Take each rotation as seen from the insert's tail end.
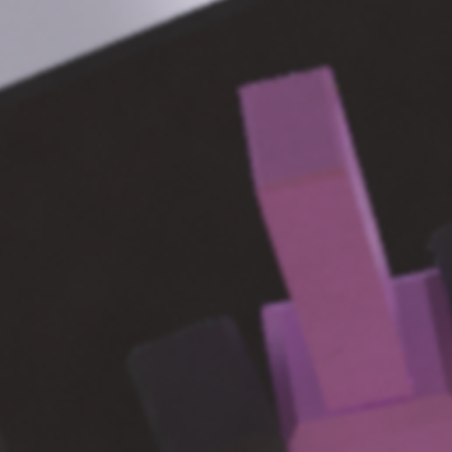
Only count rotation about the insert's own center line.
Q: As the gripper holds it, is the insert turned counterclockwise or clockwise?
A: counterclockwise

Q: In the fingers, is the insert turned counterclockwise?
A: yes

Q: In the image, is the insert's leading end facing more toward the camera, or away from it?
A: toward
